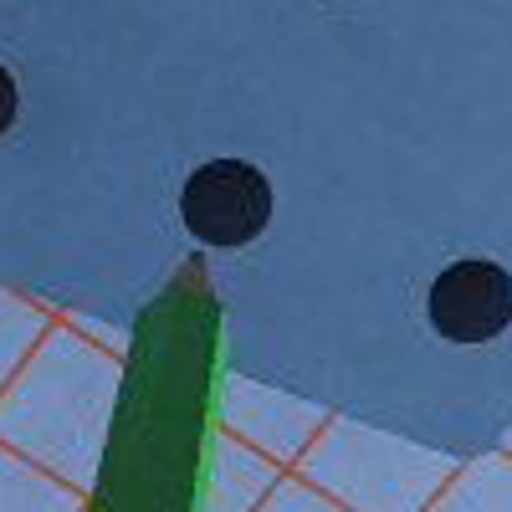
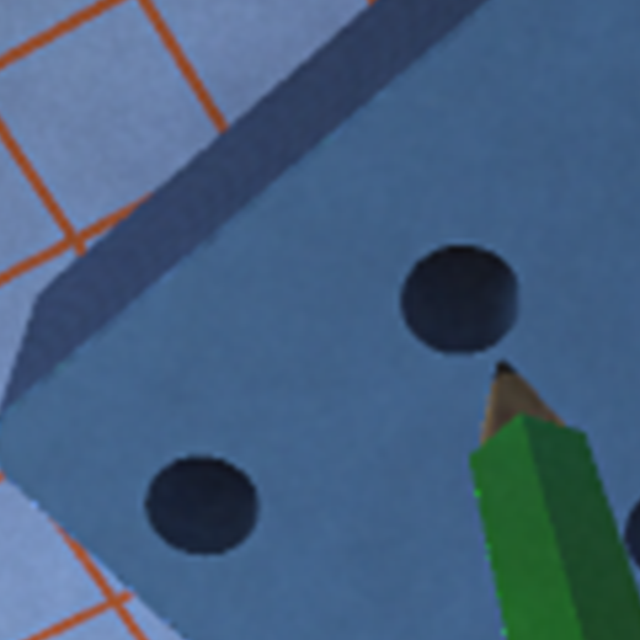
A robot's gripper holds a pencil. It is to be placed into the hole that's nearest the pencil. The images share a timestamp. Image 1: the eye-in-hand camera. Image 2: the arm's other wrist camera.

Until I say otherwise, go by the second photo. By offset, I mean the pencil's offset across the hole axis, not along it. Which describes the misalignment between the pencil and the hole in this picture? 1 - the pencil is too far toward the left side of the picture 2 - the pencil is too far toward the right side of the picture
2
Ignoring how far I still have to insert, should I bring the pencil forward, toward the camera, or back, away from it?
I should bring it back.
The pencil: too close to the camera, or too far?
Too close
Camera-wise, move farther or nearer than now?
Farther
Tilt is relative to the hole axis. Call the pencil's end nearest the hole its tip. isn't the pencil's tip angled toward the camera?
no
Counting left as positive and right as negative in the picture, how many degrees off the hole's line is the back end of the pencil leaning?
-3°
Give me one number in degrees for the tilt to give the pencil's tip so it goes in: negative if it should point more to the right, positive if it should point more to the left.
-3°
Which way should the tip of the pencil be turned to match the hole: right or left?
Right
